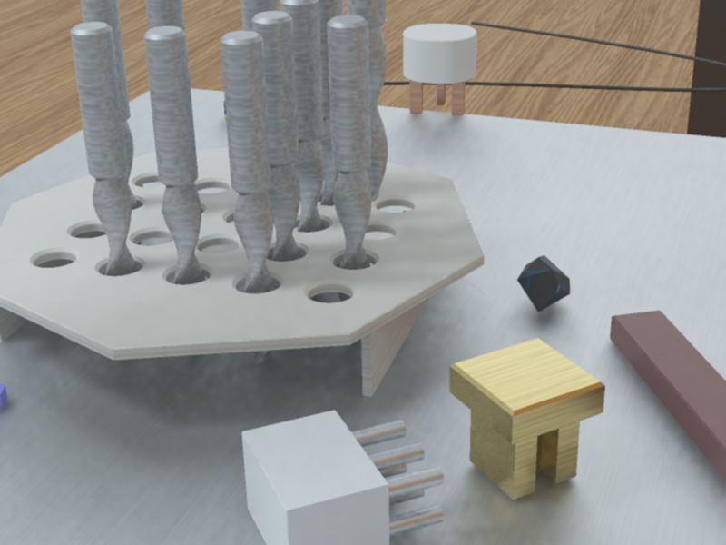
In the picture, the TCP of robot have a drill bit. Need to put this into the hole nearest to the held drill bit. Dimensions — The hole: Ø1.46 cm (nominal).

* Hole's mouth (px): [375, 229]
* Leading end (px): [370, 195]
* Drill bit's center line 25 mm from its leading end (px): [369, 127]
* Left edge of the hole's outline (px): [355, 230]
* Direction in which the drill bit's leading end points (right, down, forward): [0.02, 0.90, 0.44]
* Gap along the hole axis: 15 mm
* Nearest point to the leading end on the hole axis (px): [375, 191]
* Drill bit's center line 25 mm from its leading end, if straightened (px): [369, 127]
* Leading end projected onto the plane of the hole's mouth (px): [371, 234]
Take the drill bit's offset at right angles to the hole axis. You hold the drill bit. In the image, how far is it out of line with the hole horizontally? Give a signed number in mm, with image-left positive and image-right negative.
+2 mm
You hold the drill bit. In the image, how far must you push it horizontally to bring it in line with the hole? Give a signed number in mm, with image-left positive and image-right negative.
-2 mm
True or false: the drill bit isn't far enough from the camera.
True
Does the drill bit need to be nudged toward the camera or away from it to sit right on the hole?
Away from it
